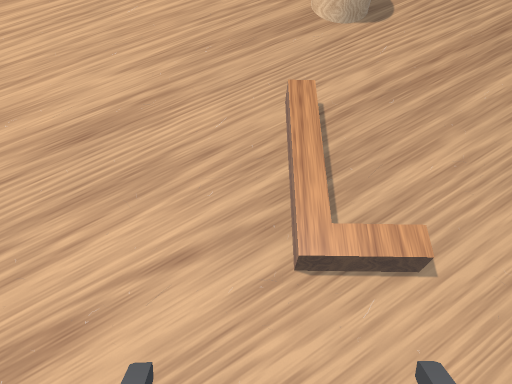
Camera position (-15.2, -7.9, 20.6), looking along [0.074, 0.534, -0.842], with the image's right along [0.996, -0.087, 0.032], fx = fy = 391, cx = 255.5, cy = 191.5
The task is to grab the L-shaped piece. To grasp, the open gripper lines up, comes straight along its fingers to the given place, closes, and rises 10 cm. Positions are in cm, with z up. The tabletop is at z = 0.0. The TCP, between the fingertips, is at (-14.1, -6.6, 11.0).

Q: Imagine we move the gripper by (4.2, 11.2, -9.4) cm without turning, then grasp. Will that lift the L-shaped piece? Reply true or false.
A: true
